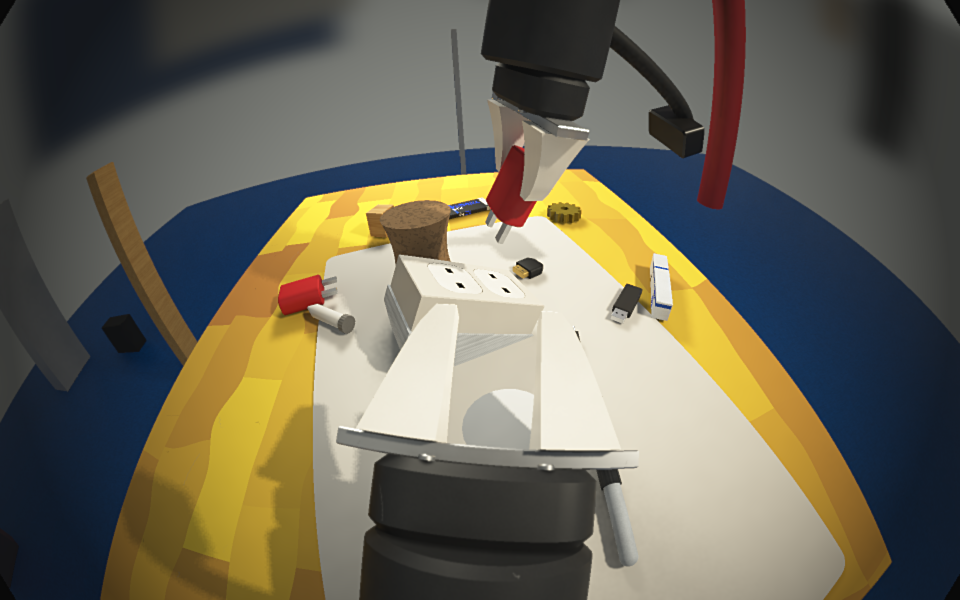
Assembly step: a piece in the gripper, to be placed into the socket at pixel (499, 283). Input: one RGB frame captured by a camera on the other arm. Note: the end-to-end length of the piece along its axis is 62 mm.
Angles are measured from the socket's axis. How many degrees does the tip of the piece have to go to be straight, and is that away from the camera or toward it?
8.9°, toward the camera

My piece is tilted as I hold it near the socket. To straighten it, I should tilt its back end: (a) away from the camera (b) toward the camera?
a

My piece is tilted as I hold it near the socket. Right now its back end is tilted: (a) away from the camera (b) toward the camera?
b

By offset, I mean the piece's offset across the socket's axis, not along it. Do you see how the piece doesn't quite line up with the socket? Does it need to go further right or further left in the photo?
It needs to go further right.

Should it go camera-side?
No.

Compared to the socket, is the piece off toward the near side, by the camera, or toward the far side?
Toward the near side, 13.4 mm.

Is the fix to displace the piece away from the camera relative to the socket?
Yes

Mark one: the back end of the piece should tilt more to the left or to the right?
left

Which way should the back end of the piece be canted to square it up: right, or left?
It should be canted left.
